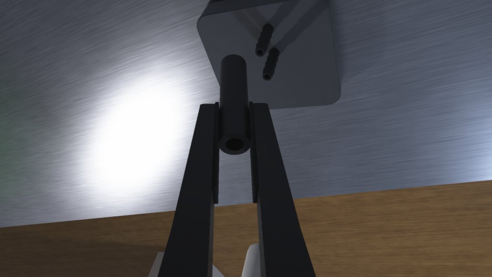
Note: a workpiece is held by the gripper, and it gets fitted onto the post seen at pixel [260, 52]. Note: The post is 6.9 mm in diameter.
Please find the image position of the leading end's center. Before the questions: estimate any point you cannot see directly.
(233, 64)

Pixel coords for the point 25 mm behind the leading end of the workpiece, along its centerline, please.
(233, 99)

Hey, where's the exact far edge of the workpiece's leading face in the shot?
(230, 74)

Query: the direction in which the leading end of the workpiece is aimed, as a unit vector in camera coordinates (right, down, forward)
[-0.03, -0.74, 0.67]

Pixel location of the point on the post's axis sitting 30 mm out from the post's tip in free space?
(248, 86)

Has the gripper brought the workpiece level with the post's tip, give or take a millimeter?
no

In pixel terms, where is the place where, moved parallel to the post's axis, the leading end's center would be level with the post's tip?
(245, 37)

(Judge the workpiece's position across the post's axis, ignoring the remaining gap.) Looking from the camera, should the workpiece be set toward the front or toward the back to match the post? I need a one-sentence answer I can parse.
It should be set toward the back.

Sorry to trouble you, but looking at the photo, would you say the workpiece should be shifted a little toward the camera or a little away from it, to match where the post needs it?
away

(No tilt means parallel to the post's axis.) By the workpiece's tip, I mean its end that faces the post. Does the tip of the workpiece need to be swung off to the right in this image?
Yes.
